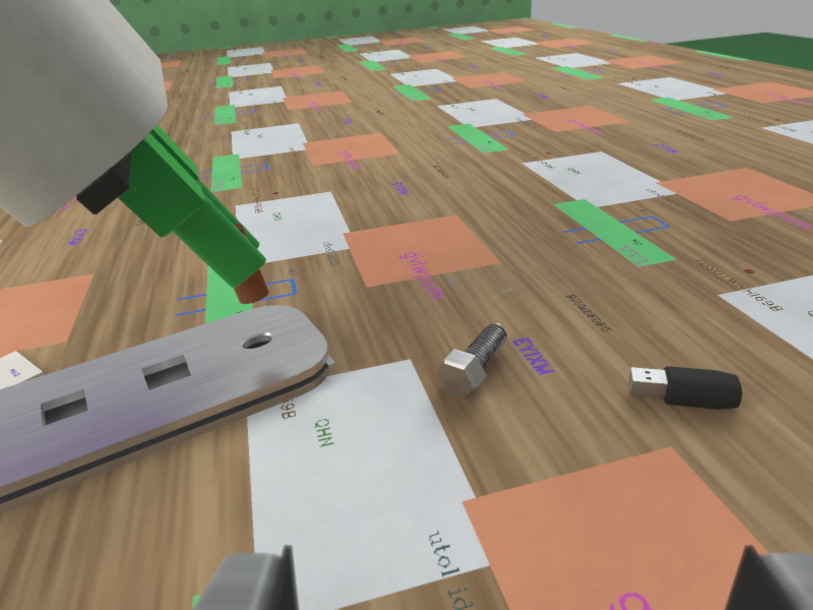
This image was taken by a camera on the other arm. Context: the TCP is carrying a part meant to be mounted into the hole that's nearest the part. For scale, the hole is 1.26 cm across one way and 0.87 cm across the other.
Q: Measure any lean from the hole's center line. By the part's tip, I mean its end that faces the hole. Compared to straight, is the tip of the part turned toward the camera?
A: No

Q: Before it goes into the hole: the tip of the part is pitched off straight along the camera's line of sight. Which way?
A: Away from the lens

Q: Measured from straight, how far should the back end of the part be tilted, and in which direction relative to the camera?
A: 5°, away from the camera

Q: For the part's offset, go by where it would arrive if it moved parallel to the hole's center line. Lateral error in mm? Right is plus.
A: 2.7 mm

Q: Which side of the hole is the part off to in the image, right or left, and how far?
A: Right, 2.7 mm

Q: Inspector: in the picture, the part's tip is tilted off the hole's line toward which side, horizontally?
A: Right

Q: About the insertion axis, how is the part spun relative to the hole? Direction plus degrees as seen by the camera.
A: CW 10°

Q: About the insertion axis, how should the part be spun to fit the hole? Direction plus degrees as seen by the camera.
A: CCW 10°

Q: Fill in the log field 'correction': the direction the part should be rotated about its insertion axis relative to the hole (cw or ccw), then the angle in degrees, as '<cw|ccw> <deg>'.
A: ccw 10
